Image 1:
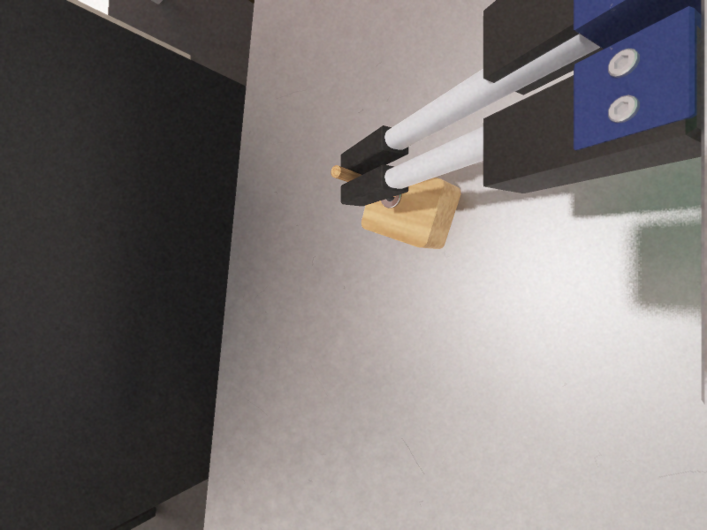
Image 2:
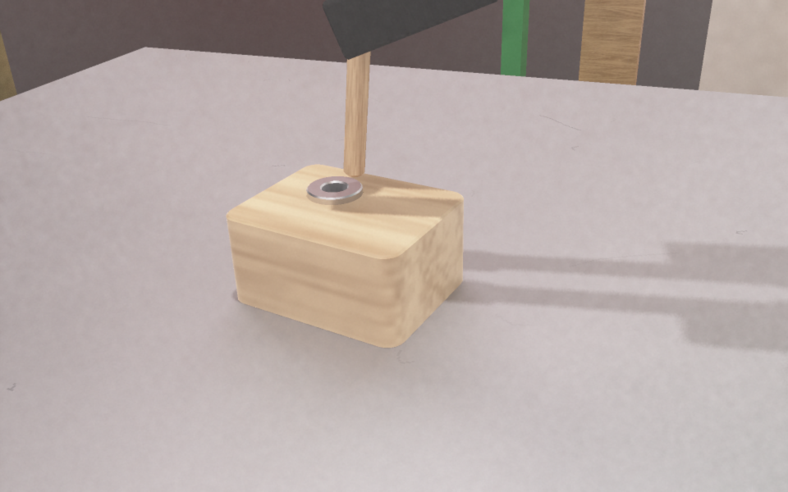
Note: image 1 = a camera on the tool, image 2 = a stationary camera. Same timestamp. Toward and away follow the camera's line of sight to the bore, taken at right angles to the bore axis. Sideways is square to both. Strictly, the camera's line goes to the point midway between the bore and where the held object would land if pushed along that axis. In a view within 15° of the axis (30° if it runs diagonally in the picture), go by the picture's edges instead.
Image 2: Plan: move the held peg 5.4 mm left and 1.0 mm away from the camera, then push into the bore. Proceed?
No. Tilt the held peg's tail end 5° left and 3° away from the camera, pivoting on its tip. Then make that move, and push it straight in.
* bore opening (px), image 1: (389, 195)
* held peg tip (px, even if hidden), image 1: (394, 192)
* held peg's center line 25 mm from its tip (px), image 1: (373, 185)
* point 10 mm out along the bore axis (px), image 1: (380, 193)
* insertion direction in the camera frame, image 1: [0.64, 0.00, 0.77]
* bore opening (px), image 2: (334, 186)
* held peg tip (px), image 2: (354, 174)
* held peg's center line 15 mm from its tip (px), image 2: (356, 120)
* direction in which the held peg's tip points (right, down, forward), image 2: [-0.06, 0.86, 0.50]
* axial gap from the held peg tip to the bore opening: 3.7 mm
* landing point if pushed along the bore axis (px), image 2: (354, 186)
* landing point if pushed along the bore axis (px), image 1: (397, 193)
